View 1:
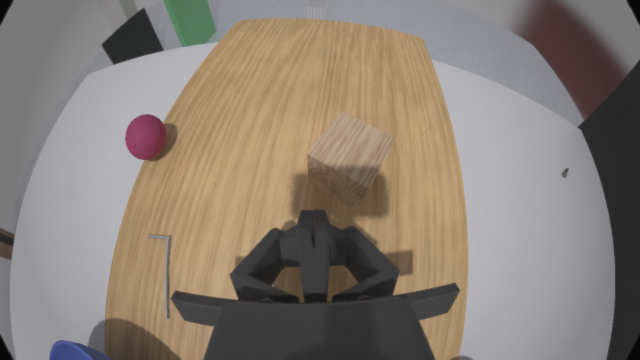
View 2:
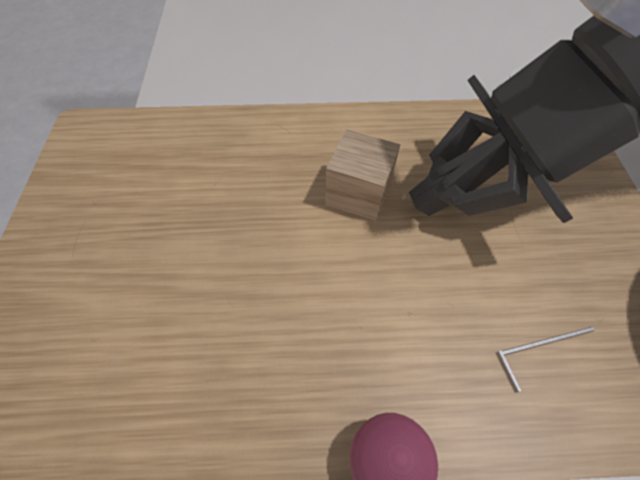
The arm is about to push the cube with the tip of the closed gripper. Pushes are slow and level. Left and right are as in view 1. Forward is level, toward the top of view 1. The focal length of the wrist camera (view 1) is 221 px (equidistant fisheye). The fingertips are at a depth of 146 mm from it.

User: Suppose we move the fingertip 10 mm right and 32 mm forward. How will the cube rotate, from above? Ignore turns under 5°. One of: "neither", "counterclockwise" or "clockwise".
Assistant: clockwise

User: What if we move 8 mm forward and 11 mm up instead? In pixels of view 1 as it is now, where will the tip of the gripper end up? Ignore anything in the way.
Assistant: [313, 207]

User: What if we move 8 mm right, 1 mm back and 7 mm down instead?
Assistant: [325, 226]

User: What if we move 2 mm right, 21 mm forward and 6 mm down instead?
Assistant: [316, 197]
